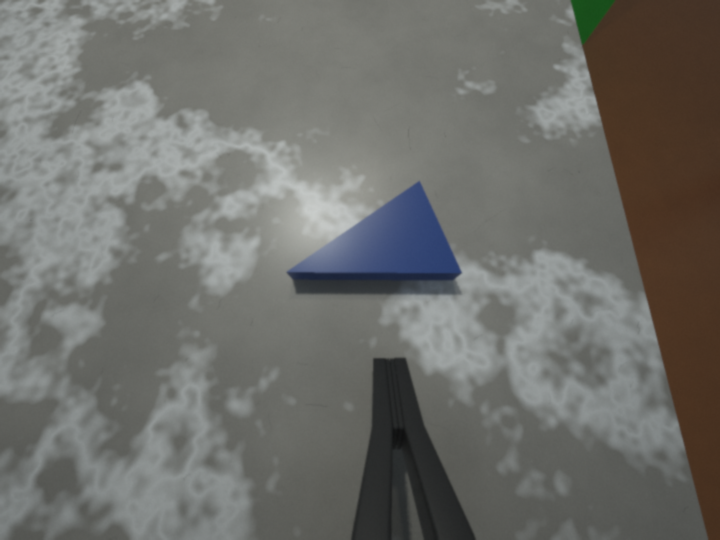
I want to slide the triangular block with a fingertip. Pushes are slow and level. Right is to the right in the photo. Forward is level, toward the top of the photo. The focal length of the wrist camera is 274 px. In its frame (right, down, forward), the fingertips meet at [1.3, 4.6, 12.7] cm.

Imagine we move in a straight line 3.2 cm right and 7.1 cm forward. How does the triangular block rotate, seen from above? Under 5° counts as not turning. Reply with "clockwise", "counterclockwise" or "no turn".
counterclockwise

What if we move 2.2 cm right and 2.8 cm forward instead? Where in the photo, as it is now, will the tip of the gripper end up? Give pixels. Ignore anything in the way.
[430, 308]
